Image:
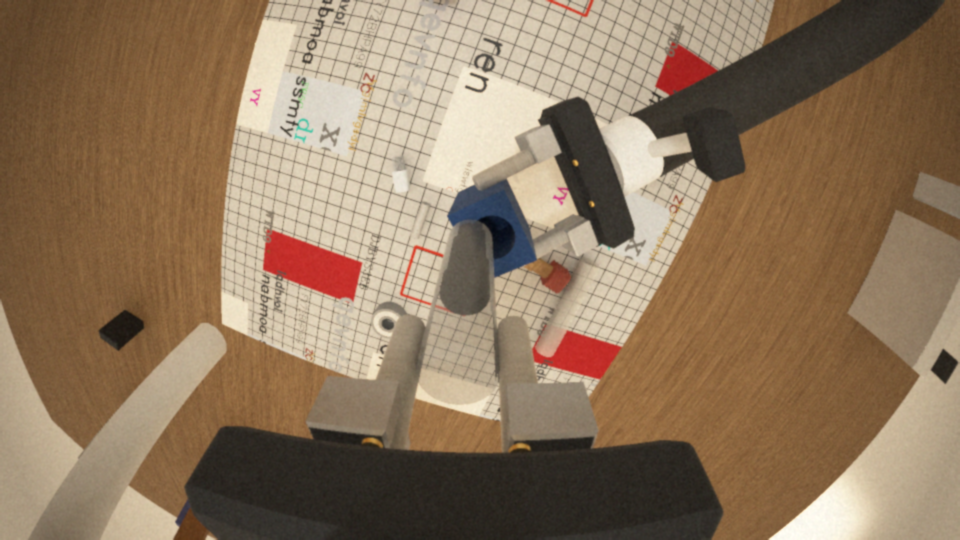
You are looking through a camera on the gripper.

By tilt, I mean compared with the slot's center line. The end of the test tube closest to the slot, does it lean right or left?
It leans left.
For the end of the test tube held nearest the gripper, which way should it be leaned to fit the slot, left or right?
left
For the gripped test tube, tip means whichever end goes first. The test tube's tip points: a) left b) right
a
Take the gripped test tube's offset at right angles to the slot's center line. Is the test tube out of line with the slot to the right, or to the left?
left
